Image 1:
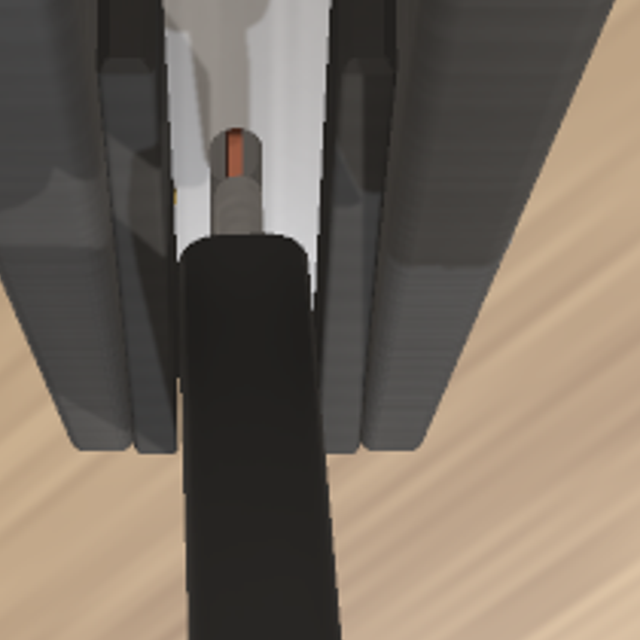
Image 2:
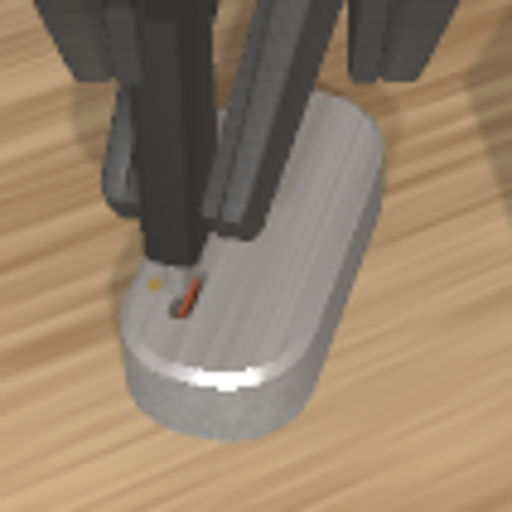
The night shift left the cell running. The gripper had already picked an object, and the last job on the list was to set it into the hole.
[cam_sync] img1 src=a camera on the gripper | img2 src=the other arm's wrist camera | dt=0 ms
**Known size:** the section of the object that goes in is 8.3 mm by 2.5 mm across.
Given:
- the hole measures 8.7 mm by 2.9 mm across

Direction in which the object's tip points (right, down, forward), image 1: [-0.04, -0.67, 0.74]
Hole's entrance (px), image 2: (187, 293)
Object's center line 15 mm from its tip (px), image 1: (248, 414)
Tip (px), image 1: (238, 234)
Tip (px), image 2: (185, 273)
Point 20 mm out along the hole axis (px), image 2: (179, 174)
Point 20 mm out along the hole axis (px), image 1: (249, 430)
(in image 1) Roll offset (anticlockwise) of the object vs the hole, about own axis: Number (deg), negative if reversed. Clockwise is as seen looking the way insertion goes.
0
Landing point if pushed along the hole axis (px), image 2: (187, 294)
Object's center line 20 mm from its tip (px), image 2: (177, 153)
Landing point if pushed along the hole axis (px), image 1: (236, 195)
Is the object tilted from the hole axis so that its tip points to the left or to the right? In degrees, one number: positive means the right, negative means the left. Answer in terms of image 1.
0
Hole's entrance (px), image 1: (236, 192)
